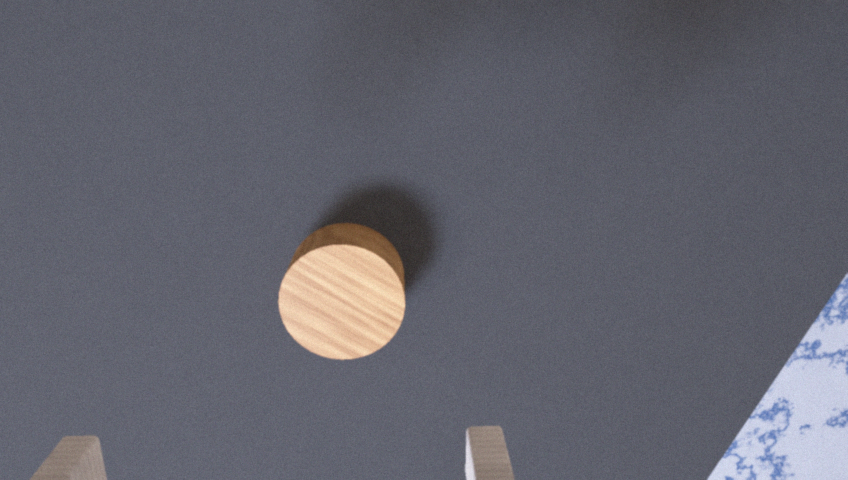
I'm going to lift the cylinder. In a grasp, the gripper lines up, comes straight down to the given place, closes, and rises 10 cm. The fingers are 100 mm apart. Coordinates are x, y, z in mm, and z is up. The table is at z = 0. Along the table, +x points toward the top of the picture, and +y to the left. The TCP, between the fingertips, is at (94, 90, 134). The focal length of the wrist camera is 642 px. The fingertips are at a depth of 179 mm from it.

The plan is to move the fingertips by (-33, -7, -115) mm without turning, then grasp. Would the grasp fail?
Yes.
